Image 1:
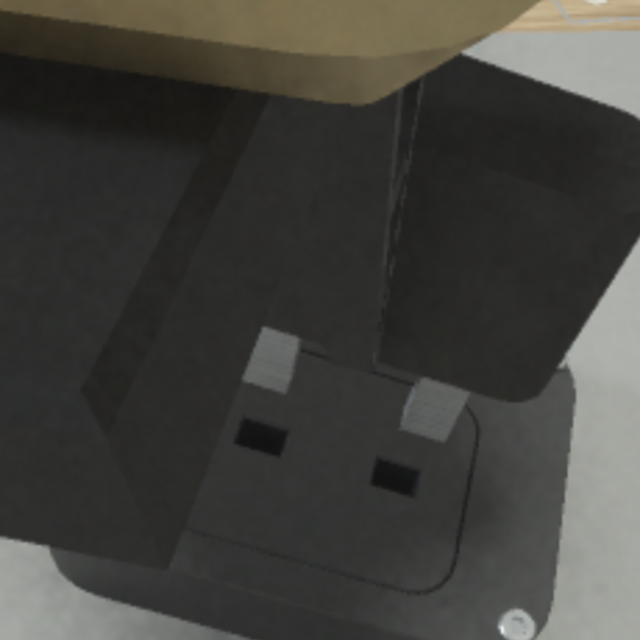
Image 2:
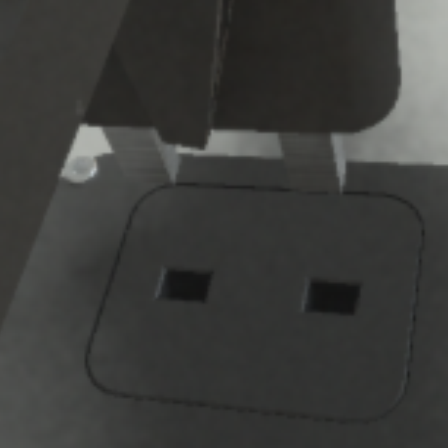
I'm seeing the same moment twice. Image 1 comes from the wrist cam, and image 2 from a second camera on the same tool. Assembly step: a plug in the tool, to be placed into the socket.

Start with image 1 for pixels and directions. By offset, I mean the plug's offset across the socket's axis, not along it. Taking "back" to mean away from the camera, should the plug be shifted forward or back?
back

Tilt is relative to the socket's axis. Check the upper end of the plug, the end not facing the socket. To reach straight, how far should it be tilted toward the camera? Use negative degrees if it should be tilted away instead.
2.1°
